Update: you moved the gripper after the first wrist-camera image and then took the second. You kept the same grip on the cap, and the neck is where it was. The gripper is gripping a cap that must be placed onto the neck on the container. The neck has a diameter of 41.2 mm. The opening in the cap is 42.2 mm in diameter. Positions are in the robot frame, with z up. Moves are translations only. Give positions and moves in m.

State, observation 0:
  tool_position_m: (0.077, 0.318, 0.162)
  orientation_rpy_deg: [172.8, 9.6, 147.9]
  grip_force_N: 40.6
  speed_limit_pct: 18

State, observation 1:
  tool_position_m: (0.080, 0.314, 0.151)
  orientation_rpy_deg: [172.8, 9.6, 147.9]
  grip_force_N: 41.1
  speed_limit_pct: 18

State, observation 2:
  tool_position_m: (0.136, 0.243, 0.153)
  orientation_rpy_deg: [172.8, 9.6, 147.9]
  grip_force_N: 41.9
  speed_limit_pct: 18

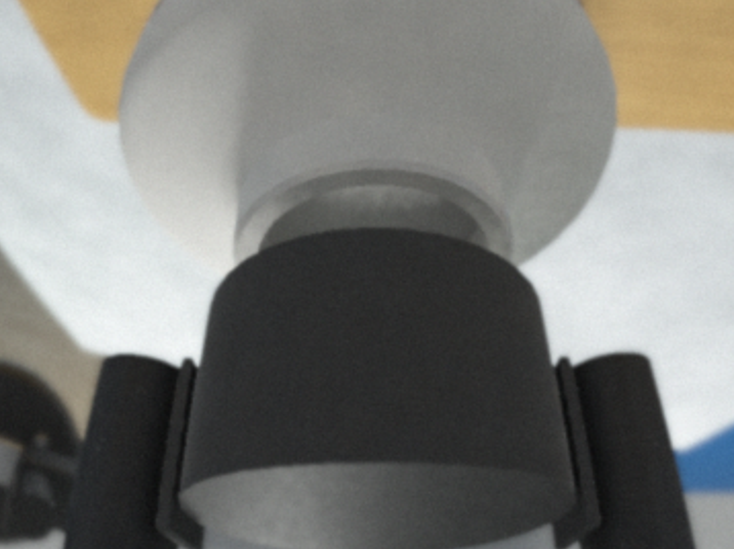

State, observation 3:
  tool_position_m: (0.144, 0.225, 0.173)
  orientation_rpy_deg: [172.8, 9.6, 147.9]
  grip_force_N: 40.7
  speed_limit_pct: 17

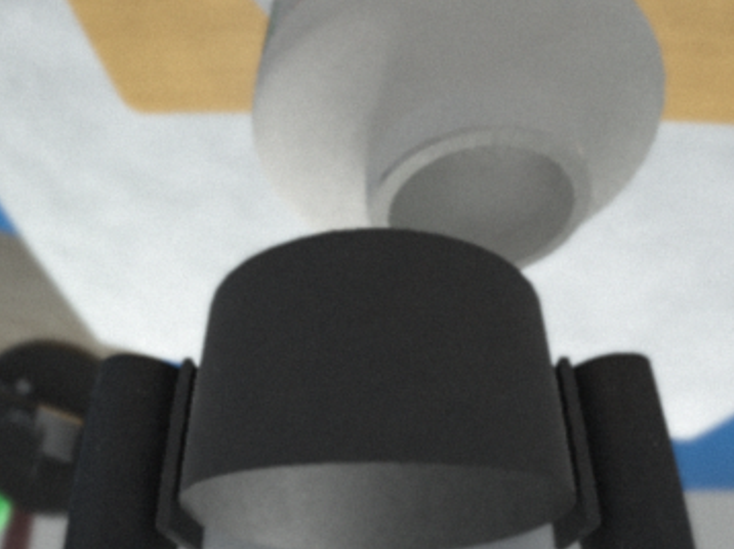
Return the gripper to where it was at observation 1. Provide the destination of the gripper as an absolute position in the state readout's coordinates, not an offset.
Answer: (0.080, 0.314, 0.151)
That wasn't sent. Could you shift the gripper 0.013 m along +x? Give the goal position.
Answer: (0.157, 0.225, 0.173)
